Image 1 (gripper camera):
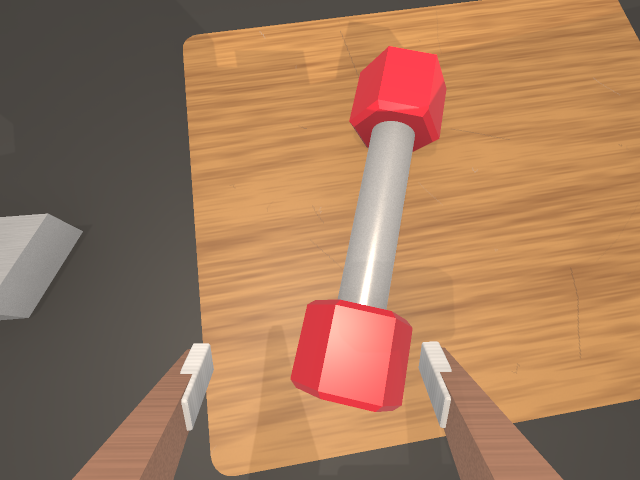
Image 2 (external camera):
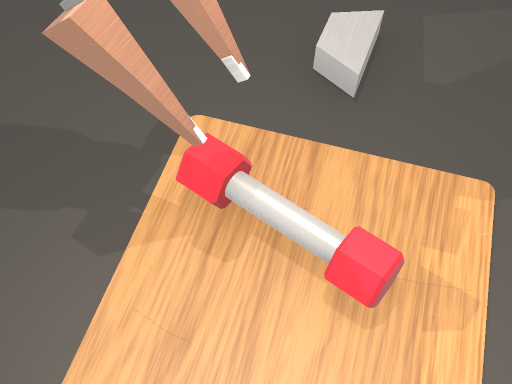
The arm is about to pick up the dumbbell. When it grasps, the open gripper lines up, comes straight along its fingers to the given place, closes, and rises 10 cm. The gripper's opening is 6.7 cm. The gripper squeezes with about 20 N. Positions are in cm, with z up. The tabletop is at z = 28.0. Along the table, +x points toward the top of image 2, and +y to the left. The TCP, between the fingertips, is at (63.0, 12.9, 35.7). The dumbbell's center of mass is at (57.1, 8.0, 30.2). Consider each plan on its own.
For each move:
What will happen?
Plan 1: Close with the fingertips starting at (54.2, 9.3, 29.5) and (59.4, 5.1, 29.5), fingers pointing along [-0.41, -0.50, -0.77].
It's held firmly, and lifts cleanly.
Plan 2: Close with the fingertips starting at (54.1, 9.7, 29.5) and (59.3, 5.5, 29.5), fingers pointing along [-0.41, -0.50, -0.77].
It's held firmly, and lifts cleanly.
